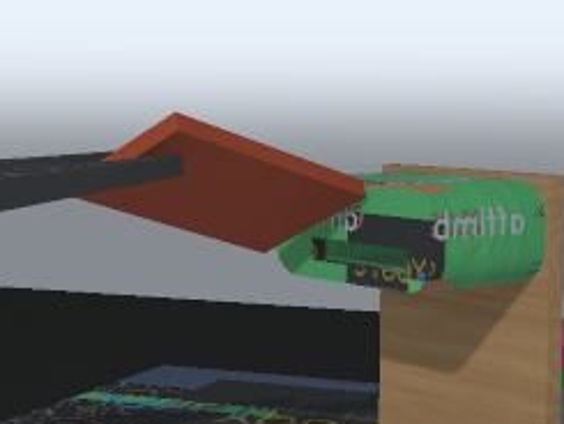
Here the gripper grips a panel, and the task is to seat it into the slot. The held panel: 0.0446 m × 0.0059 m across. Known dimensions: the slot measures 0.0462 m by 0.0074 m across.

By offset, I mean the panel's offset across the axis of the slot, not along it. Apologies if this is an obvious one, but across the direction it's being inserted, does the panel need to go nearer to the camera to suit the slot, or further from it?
nearer
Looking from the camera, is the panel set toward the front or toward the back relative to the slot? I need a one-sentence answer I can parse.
It is set toward the back.
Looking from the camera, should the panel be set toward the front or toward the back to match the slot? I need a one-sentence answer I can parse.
It should be set toward the front.
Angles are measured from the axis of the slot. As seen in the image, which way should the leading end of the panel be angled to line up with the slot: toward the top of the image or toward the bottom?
top
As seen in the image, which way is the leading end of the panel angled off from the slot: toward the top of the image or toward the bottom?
bottom
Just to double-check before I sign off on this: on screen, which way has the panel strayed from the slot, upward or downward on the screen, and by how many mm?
Upward, 12.7 mm
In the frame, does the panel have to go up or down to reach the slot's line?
It has to go down in the frame.
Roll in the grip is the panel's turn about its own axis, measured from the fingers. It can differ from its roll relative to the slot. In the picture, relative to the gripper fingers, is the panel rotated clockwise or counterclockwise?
It's rotated counterclockwise.
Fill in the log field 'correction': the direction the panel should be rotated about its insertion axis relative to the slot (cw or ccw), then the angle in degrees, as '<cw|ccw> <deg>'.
cw 29
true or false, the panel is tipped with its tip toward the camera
false
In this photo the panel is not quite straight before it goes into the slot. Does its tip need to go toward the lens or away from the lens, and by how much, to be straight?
Toward the lens, 9°
